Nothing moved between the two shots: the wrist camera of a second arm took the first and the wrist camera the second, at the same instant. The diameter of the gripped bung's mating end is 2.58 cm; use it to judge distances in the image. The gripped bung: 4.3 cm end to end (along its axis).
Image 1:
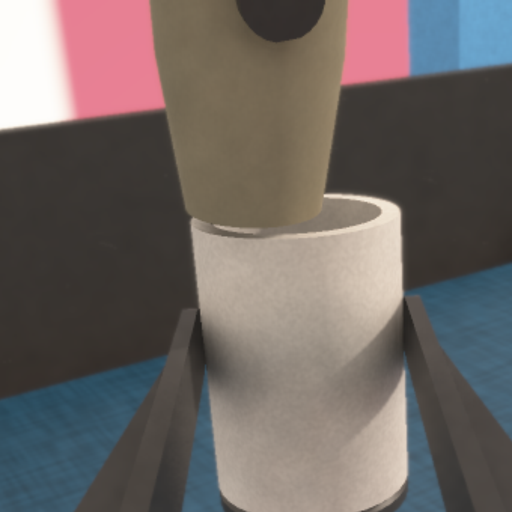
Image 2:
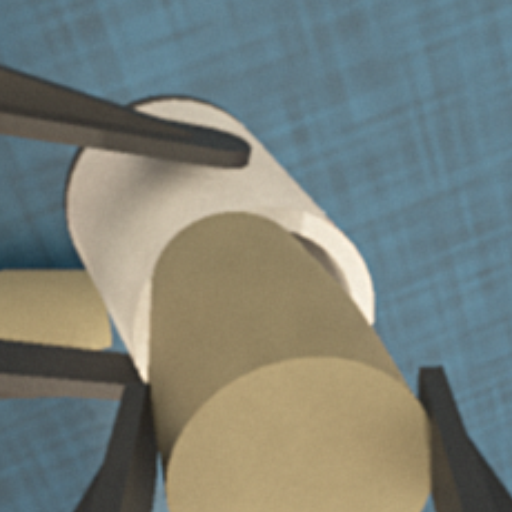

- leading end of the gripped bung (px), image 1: [254, 206]
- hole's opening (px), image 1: [296, 214]
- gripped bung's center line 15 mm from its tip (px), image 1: [252, 102]
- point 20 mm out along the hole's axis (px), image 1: [286, 77]
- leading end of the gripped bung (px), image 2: [231, 286]
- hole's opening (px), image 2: [257, 325]
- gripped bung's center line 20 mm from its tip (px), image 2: [261, 365]
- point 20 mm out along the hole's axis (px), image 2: [306, 397]
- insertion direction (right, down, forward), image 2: [-0.36, -0.51, 0.78]
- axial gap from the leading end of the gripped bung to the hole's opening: 2.6 mm
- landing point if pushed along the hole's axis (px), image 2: [225, 278]
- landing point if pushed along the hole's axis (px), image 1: [255, 224]

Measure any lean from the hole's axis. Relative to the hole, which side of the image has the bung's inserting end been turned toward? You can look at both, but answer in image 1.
Left

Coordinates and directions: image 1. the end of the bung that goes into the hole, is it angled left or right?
left

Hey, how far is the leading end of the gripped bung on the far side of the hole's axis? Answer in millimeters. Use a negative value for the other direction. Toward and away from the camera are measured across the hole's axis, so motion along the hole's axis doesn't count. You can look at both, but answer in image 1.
-5.2

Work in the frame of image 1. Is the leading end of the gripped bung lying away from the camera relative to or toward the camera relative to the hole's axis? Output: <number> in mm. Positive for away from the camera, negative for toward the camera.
-5.2

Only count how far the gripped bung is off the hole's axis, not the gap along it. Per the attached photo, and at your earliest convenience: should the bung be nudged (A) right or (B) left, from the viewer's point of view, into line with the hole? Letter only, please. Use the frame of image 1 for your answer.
A

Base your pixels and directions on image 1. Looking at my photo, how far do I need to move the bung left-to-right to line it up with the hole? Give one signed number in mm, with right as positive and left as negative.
+6.1 mm

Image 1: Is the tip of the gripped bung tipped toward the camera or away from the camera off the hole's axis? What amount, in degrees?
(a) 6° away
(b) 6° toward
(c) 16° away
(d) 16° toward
a

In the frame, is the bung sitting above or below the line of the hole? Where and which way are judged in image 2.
Above
